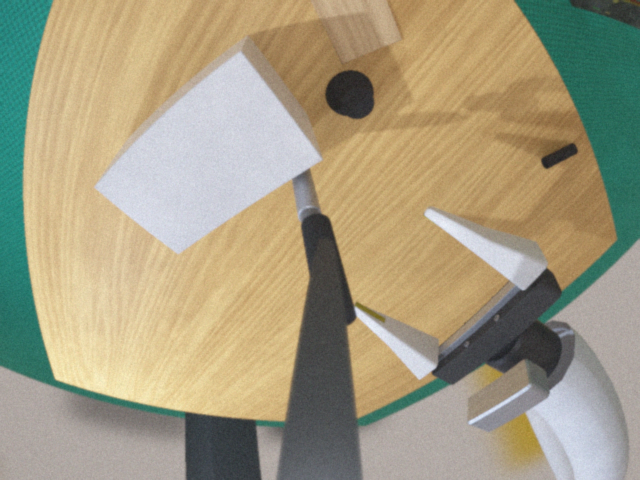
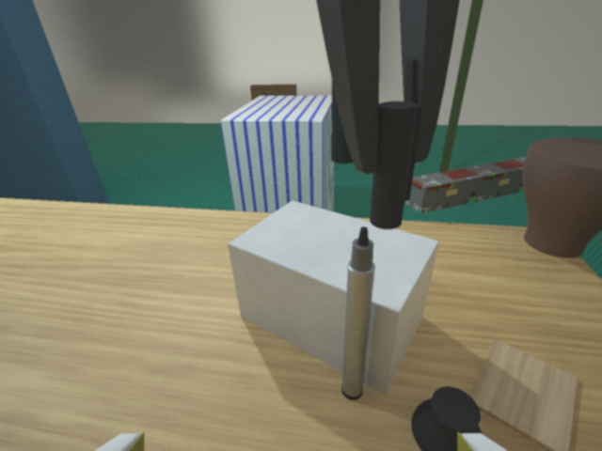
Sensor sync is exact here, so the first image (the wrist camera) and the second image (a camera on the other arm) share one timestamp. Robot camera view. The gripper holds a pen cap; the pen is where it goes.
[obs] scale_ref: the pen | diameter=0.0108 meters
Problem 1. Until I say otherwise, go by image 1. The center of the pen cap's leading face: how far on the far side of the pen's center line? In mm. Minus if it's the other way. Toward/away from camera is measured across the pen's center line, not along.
-11.4

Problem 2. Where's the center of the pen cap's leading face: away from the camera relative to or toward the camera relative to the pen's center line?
toward

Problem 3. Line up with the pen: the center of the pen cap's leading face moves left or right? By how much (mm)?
left, 1.9 mm

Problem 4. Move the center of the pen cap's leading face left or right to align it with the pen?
left

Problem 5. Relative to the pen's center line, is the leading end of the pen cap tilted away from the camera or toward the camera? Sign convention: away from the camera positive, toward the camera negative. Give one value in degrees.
-0.9

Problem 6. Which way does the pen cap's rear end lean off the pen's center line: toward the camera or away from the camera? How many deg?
away, 0.9 degrees
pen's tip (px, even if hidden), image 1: [315, 242]
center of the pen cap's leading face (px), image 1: [315, 224]
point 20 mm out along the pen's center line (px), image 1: [322, 272]
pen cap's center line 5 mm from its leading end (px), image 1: [317, 231]
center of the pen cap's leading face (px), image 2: [385, 221]
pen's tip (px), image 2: [364, 228]
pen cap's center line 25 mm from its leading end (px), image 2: [390, 170]
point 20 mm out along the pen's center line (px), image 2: [367, 187]
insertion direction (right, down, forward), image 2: [0.04, 0.86, 0.51]
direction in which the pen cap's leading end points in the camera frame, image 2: [0.05, 0.85, 0.52]
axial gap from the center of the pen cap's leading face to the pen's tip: 0.3 mm
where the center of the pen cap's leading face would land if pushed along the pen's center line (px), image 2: [385, 222]
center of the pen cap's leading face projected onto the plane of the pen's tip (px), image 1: [315, 224]

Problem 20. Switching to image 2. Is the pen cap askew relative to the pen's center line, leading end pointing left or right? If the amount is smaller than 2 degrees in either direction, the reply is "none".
none
